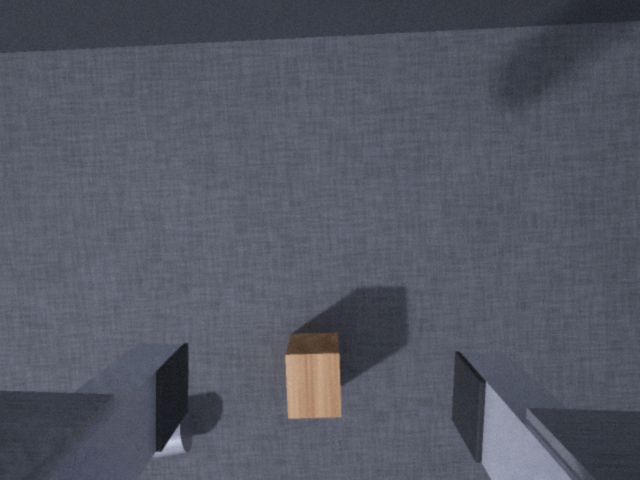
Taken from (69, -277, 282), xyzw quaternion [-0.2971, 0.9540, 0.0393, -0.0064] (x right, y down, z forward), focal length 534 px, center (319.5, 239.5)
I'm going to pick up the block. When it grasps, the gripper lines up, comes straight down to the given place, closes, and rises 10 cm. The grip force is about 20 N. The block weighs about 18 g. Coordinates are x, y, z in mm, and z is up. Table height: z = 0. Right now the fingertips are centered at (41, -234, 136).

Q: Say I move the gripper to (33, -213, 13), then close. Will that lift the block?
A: Yes

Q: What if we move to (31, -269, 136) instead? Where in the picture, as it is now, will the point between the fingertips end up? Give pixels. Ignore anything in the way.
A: (423, 299)

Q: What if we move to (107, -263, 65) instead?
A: (227, 173)

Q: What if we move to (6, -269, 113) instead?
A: (473, 328)

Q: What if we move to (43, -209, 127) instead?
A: (269, 432)
